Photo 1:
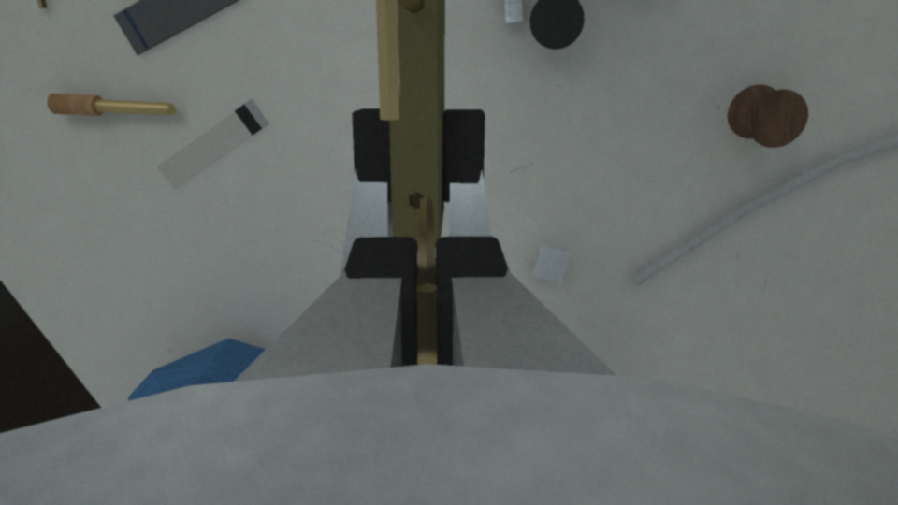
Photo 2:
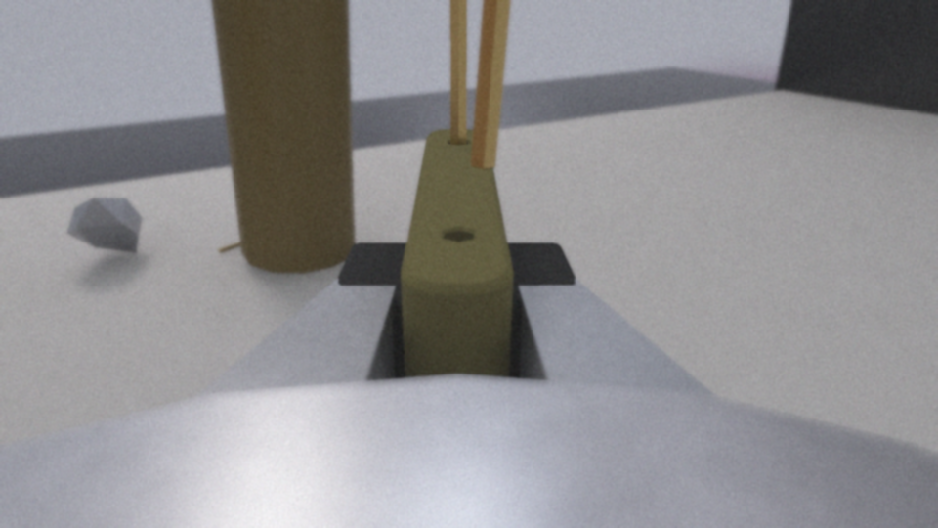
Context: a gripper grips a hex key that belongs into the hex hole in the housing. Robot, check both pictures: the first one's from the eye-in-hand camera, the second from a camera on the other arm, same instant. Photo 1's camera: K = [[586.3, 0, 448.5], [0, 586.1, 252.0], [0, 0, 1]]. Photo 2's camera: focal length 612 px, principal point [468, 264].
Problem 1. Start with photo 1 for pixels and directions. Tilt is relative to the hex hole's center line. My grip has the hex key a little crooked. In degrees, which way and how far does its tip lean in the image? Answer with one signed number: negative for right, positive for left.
3°
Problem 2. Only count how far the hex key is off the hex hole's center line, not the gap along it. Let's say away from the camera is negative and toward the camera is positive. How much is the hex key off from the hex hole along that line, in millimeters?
+3 mm
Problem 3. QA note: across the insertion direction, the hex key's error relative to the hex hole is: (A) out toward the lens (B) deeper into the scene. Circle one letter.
A
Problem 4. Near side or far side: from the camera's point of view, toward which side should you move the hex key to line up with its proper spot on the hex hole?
Far side
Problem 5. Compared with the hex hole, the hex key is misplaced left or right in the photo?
Right
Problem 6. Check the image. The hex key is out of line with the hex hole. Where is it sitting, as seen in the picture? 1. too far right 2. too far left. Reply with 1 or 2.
1
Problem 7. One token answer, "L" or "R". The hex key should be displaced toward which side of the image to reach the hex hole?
L
